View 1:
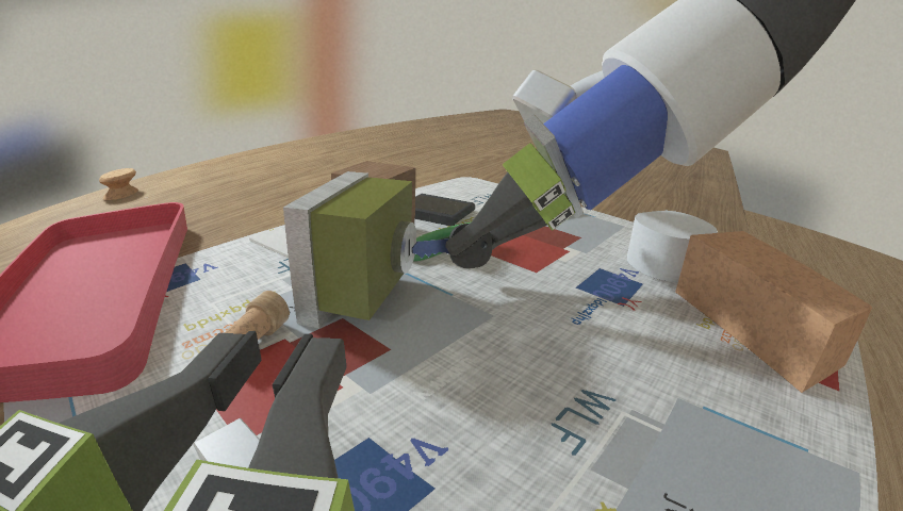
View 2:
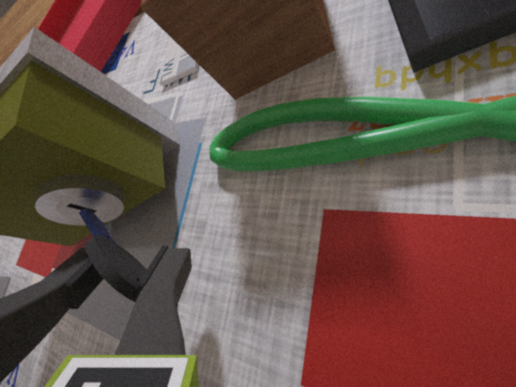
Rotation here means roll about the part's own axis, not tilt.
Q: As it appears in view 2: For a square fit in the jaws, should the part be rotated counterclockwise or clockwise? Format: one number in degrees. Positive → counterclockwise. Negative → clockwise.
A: -23.8
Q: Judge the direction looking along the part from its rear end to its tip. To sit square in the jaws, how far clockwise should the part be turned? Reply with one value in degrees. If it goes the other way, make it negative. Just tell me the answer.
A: 23.8
